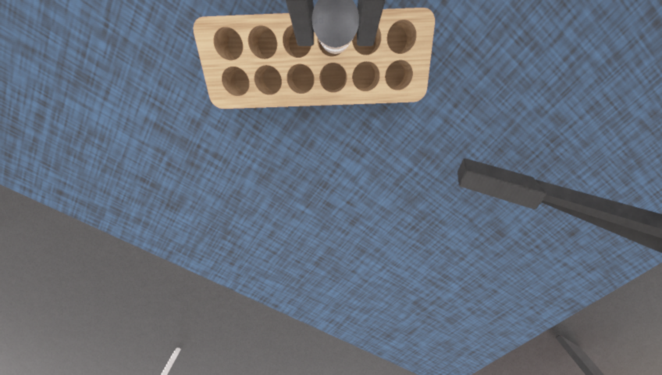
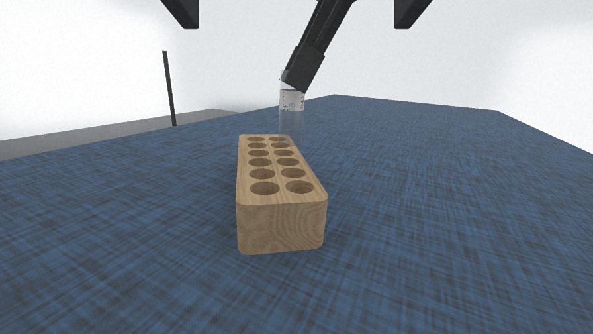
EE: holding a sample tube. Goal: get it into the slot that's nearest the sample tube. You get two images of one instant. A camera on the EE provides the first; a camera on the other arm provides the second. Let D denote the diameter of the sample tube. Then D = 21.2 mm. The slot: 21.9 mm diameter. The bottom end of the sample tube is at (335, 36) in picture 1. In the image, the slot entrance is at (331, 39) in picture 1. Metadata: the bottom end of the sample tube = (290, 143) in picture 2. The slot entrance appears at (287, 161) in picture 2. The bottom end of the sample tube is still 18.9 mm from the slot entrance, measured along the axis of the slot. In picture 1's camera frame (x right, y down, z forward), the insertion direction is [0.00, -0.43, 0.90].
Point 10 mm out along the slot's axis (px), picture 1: (331, 38)
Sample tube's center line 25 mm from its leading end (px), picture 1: (335, 31)
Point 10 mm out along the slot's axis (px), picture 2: (288, 151)
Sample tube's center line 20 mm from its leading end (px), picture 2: (291, 121)
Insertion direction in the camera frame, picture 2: [-0.06, 0.93, 0.38]
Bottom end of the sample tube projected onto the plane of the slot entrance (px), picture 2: (289, 162)
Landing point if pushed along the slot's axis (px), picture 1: (335, 38)
